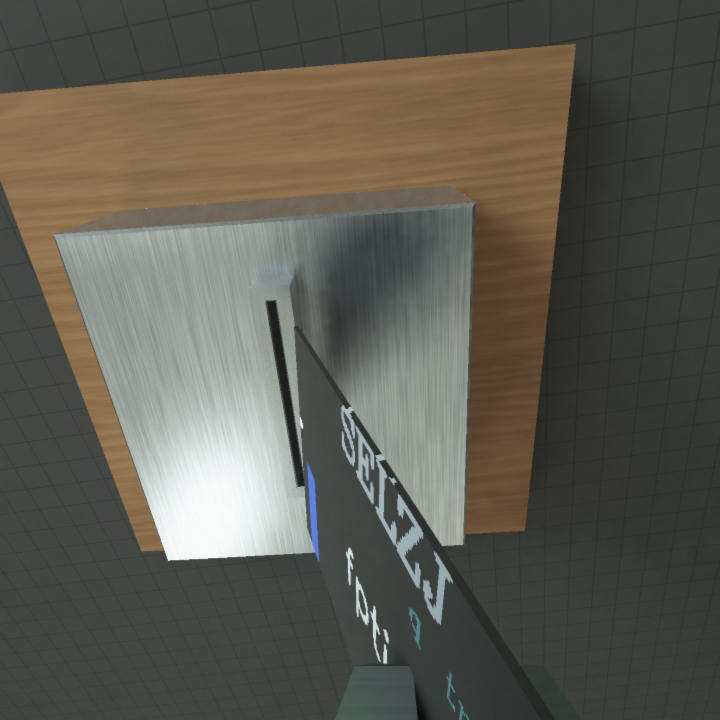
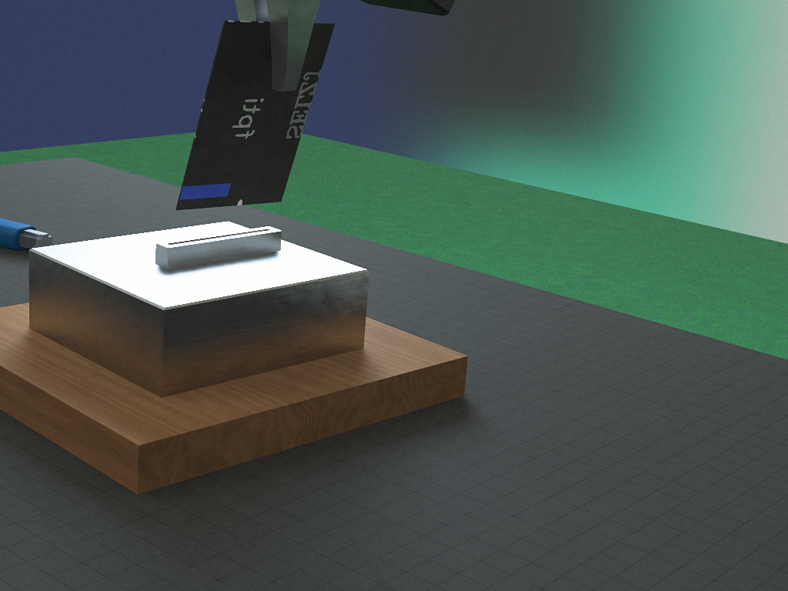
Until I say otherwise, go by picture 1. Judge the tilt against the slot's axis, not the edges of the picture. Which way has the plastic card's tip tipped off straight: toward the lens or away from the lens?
Away from the lens, by 6°.
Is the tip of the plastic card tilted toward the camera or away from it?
away
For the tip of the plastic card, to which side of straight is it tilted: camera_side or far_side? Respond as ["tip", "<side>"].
["tip", "far_side"]
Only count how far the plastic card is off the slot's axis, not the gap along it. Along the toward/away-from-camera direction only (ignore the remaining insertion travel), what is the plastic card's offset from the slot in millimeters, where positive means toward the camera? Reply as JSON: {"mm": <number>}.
{"mm": 1.7}
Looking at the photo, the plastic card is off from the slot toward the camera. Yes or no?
Yes
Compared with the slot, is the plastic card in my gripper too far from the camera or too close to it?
It's too close to the camera.
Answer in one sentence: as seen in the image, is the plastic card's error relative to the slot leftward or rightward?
Its error is rightward.
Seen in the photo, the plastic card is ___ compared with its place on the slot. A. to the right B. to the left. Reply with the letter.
A
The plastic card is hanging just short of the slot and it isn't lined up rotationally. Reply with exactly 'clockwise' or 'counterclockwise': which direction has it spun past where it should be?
clockwise
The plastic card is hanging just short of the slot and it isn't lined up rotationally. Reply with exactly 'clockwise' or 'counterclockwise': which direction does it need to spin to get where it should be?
counterclockwise
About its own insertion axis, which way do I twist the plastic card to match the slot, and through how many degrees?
Counterclockwise, through 4 degrees.
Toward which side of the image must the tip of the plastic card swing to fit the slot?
Right
